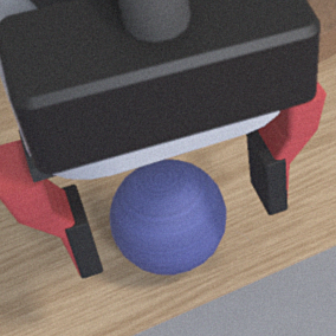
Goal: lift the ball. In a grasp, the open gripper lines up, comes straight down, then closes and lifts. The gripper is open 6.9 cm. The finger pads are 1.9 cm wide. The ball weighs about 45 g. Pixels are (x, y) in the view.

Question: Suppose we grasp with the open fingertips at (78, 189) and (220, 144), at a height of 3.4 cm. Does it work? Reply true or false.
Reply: false
